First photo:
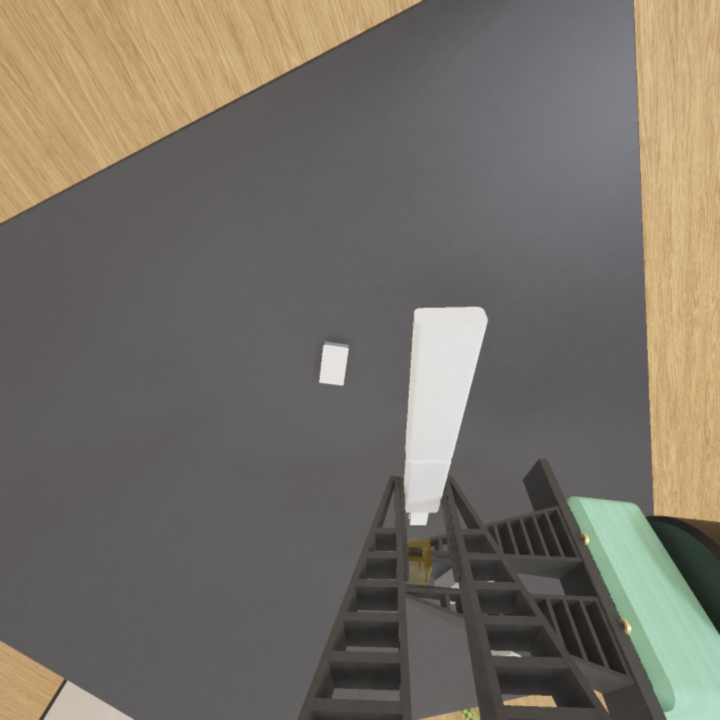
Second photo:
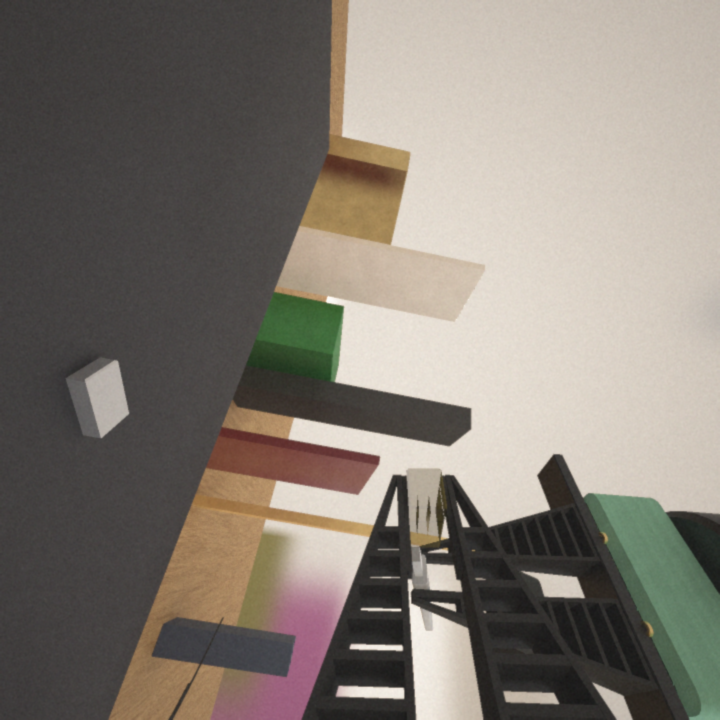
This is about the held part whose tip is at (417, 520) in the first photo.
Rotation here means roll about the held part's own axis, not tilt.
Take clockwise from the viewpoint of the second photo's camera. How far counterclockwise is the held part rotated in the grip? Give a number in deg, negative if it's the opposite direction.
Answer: -0.8
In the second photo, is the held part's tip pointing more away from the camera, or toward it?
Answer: toward
